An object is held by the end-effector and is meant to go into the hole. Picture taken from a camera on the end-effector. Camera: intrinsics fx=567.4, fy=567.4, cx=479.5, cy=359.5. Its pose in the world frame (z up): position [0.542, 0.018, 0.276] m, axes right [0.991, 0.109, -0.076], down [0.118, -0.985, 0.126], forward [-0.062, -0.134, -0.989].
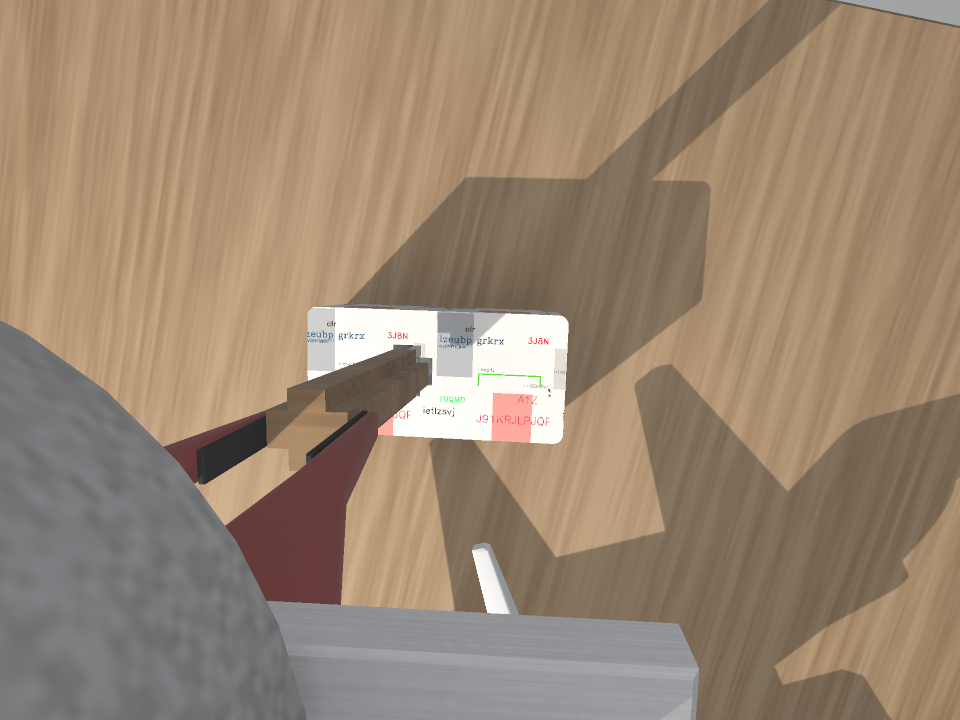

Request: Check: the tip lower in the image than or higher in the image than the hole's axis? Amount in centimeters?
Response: 0.1 cm higher
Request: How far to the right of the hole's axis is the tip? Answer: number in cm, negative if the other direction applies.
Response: 0.2
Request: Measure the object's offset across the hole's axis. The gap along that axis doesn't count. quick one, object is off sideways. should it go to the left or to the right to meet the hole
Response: to the left
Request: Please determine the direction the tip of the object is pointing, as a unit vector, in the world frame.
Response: [0.02, -0.02, -1.00]
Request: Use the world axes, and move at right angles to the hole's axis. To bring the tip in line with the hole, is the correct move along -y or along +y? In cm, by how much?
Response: 0.1 cm -y
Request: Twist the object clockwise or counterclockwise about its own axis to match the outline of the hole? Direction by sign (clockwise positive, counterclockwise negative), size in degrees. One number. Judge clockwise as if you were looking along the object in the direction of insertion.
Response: 1
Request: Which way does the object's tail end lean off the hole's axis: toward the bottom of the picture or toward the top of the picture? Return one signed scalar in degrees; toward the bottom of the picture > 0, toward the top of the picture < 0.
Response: -1
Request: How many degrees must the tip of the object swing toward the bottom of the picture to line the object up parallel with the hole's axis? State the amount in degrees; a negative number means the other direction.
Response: -1
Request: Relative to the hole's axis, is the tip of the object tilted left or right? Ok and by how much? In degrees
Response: 1 degree right
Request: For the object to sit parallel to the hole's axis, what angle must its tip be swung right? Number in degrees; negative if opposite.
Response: -1
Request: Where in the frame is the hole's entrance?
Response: (406, 370)
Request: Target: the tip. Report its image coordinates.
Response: (405, 373)
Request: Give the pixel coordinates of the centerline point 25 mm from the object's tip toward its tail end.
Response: (388, 382)
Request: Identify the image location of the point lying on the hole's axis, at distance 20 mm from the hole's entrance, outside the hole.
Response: (396, 377)
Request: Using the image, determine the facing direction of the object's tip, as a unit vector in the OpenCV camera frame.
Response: [0.09, -0.11, 0.99]
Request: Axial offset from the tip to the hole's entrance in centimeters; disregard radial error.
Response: Hard to tell when looking along the axis: roughly 0 to 2.5 cm. A side view would settle it.
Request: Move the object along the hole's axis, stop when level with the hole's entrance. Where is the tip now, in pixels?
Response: (412, 367)
